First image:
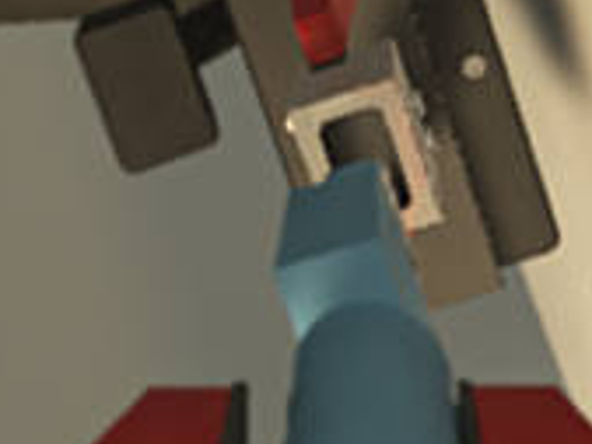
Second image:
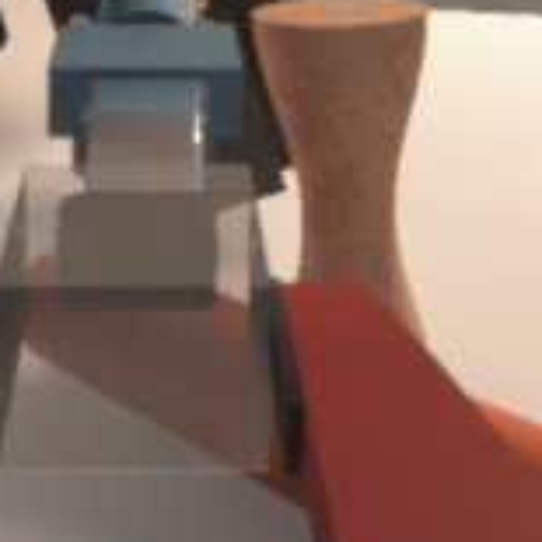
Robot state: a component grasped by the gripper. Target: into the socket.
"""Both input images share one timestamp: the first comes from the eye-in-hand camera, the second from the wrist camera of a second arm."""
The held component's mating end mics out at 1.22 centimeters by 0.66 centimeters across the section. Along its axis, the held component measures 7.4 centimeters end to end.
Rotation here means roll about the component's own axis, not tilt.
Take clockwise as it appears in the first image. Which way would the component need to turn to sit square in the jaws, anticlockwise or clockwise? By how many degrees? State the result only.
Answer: 18° clockwise
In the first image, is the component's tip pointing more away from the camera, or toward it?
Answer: Away
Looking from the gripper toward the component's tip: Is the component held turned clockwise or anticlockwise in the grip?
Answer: Anticlockwise
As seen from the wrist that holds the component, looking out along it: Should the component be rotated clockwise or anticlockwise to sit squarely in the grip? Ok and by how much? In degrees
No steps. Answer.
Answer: 18° clockwise
